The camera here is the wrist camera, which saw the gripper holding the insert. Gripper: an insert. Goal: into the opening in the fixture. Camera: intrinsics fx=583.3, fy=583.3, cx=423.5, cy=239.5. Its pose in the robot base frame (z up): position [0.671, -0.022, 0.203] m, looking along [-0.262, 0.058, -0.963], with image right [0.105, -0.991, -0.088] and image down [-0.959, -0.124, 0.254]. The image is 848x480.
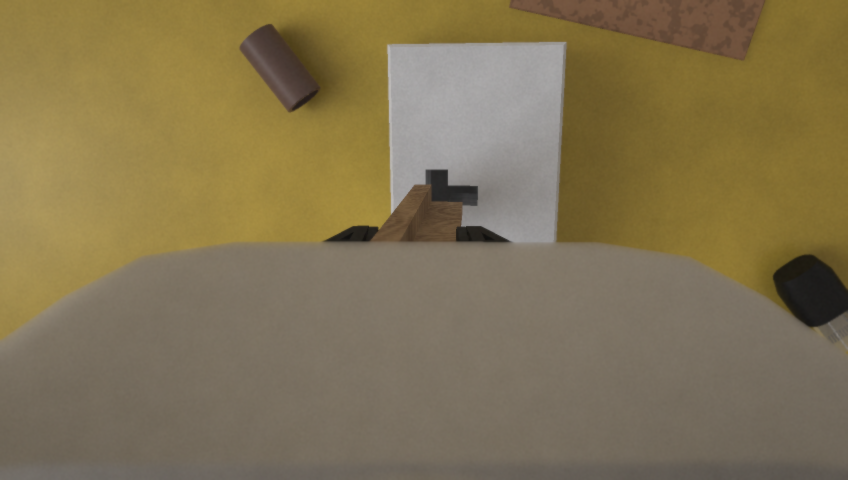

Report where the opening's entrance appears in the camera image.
(451, 195)
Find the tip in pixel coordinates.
(438, 208)
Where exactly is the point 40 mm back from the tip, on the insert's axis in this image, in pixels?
(428, 236)
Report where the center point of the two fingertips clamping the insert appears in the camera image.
(417, 249)
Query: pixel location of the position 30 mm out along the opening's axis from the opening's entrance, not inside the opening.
(446, 216)
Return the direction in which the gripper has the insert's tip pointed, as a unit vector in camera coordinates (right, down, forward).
[0.08, -0.22, 0.97]
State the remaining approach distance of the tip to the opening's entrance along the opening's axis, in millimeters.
Unclear when looking along the axis: about 0 to 18 mm. A side view would settle it.
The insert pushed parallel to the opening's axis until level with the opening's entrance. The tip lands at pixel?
(440, 202)
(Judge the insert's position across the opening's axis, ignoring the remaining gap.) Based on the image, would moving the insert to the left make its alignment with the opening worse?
Yes
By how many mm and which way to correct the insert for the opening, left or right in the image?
3.5 mm right
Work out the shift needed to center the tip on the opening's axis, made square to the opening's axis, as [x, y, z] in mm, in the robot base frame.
[2.7, -3.2, 0.0]
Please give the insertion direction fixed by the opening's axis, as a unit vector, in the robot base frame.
[0.00, 0.00, -1.00]
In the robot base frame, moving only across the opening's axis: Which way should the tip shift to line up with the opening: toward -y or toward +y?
-y
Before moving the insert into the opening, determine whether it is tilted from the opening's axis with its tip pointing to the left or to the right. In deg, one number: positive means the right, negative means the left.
0
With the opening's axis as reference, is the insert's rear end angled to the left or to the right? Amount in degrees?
0 degrees
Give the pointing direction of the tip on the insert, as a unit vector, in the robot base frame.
[-0.04, 0.00, -1.00]
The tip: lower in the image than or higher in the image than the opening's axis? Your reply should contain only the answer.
Lower
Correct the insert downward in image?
No
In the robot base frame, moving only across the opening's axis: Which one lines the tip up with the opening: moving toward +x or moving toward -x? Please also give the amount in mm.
+x, 2.7 mm
